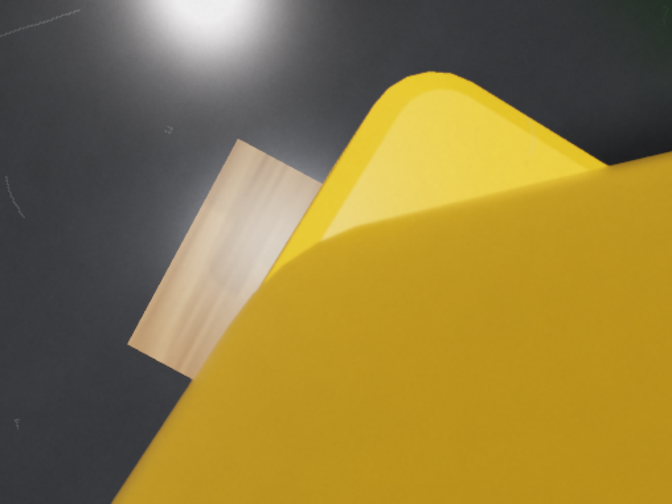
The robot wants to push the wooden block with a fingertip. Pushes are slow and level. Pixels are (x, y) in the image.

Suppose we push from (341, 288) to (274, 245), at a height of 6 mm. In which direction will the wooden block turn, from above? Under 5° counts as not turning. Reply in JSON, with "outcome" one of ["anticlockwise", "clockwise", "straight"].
{"outcome": "anticlockwise"}
